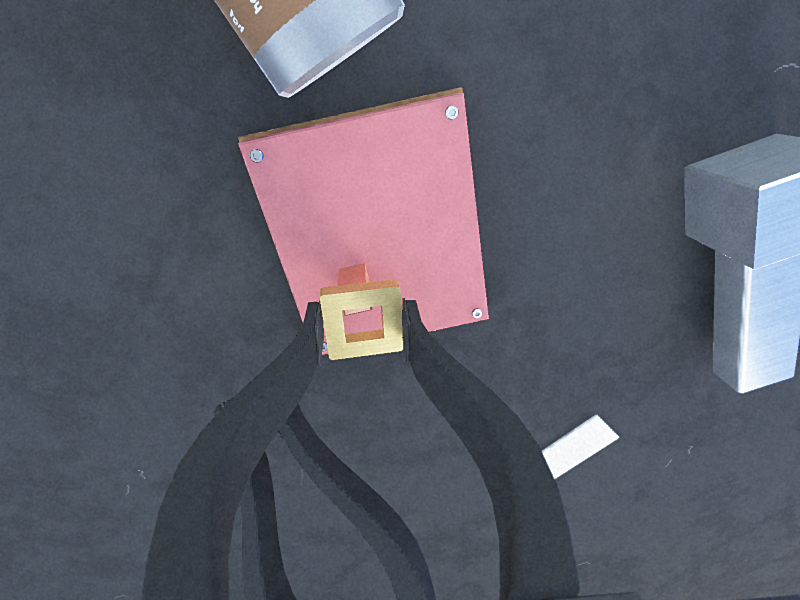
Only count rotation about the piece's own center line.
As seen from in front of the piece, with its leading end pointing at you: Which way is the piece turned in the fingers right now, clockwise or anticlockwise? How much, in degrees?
Clockwise, 4 degrees
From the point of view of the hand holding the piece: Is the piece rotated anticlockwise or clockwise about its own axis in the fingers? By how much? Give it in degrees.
Anticlockwise, 4 degrees
